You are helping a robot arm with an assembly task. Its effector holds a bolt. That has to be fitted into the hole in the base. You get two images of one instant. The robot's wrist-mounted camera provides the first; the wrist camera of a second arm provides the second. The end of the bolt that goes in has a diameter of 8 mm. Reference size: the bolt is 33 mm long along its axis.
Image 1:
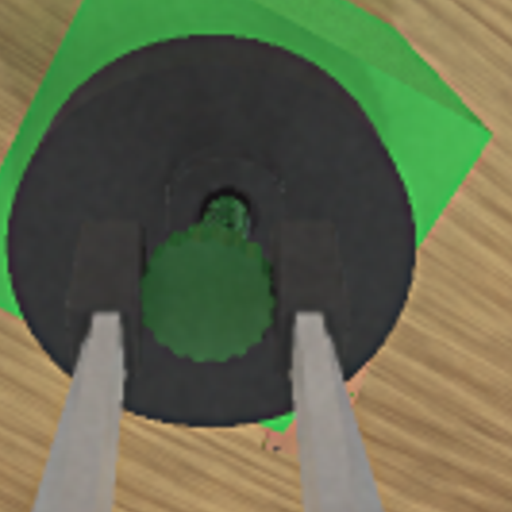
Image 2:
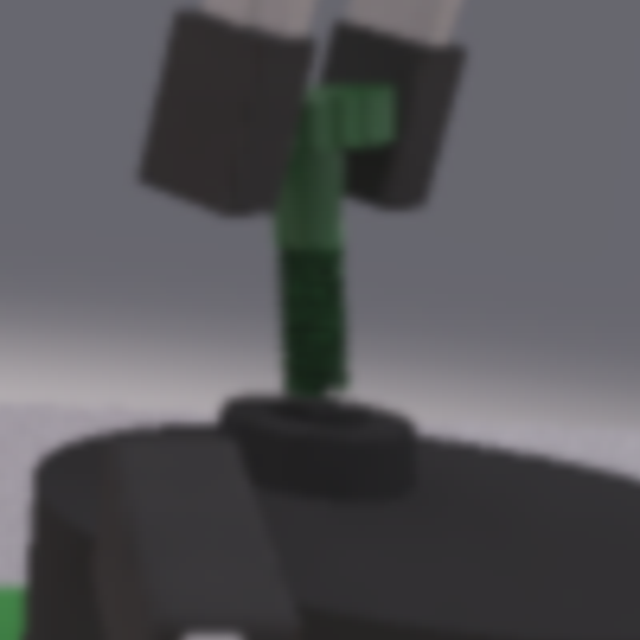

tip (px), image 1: [227, 218]
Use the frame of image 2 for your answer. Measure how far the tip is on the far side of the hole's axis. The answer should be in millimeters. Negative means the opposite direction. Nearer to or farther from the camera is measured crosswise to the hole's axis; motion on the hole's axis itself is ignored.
0.4
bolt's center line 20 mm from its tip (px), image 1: [215, 264]
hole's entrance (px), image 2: [318, 413]
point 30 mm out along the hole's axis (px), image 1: [230, 301]
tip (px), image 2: [315, 388]
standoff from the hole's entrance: 2.7 mm
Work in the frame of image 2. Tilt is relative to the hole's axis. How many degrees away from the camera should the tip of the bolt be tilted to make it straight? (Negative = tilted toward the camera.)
-3°
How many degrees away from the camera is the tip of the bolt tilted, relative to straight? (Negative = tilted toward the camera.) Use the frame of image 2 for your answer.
3°
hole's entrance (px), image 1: [226, 215]
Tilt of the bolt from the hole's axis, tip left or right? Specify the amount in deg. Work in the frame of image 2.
7° right
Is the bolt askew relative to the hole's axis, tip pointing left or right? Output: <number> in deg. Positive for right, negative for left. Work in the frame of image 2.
7
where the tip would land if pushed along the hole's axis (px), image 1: [226, 211]
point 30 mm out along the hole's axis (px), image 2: [341, 149]
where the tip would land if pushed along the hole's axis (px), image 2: [313, 412]
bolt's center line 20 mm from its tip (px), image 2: [307, 213]
